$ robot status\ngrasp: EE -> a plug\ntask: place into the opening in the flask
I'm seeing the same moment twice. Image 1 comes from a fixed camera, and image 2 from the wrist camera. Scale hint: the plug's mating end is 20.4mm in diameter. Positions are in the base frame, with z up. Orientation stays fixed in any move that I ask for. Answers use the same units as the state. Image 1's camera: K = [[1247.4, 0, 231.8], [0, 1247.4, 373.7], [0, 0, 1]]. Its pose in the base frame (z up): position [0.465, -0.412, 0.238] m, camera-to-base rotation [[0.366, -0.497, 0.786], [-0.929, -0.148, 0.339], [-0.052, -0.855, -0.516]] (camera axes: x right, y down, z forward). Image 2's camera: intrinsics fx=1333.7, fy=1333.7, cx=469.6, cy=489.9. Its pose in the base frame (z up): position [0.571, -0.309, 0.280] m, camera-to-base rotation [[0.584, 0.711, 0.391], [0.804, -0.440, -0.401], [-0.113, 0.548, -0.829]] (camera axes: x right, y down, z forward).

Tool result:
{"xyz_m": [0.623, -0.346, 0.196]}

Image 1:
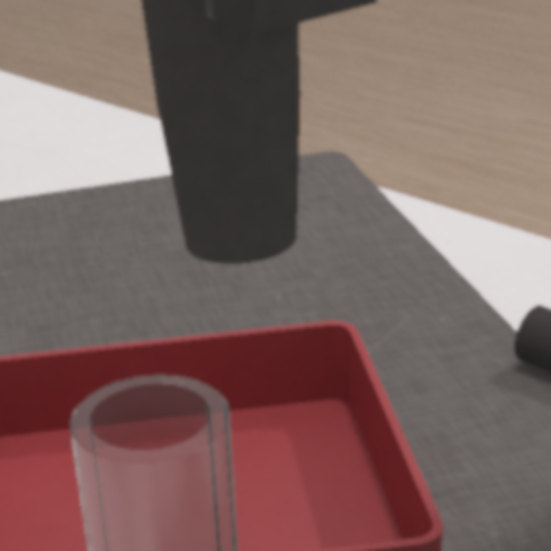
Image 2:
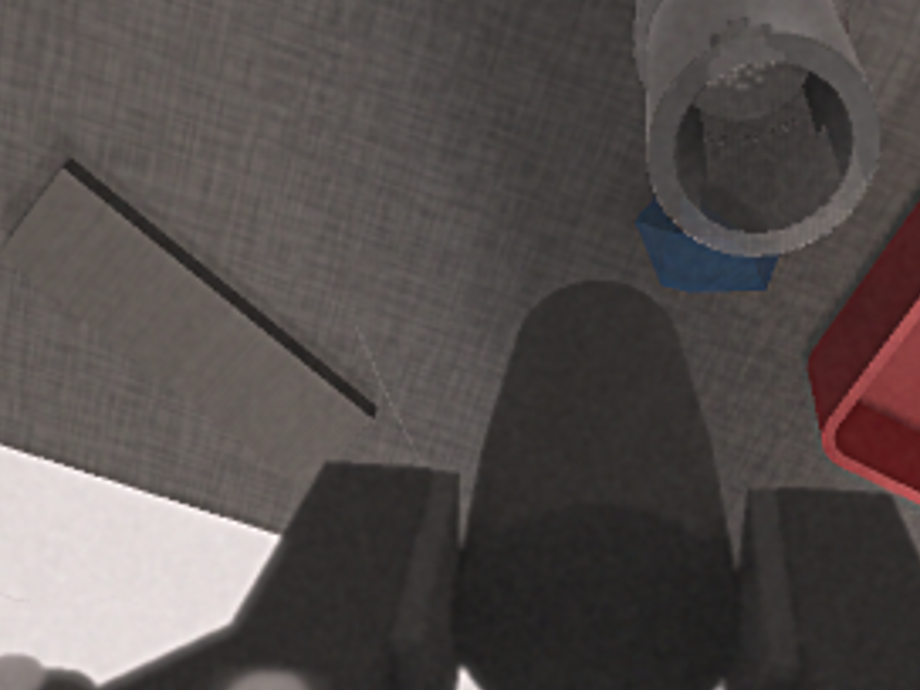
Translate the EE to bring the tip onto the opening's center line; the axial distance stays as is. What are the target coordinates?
[0.626, -0.326, 0.196]
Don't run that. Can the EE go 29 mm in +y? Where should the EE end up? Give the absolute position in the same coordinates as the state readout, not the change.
[0.623, -0.317, 0.196]
